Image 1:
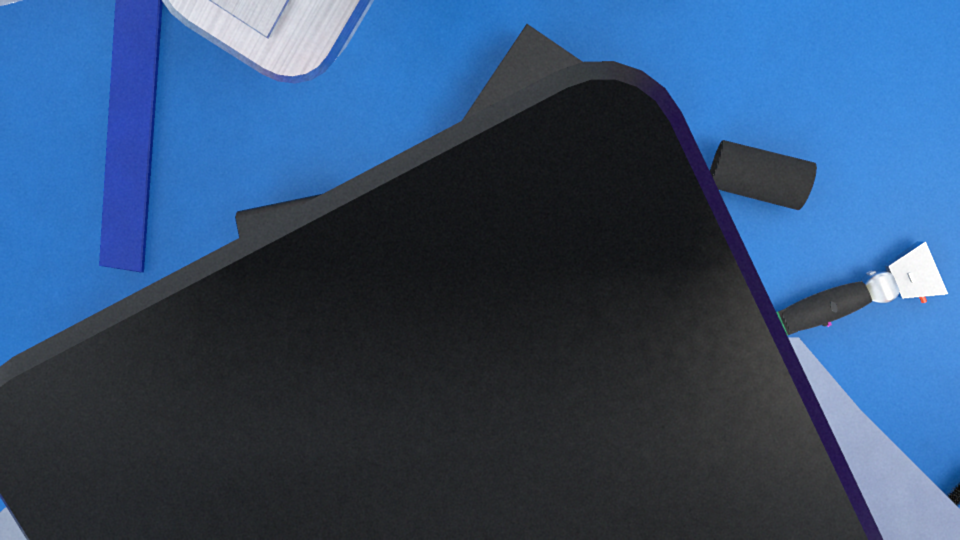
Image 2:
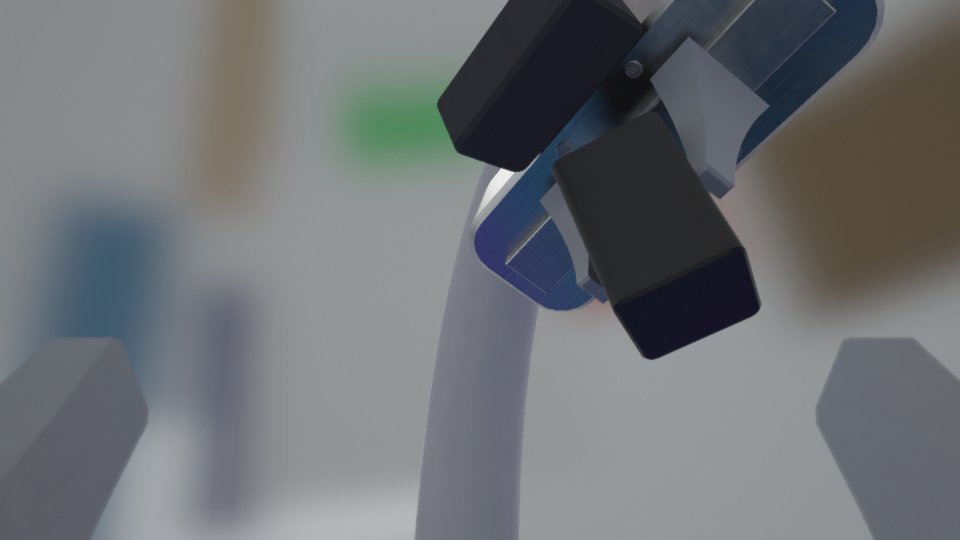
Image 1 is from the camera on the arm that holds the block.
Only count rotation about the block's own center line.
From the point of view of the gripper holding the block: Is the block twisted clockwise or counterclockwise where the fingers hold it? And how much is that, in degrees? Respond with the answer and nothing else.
27 degrees counterclockwise
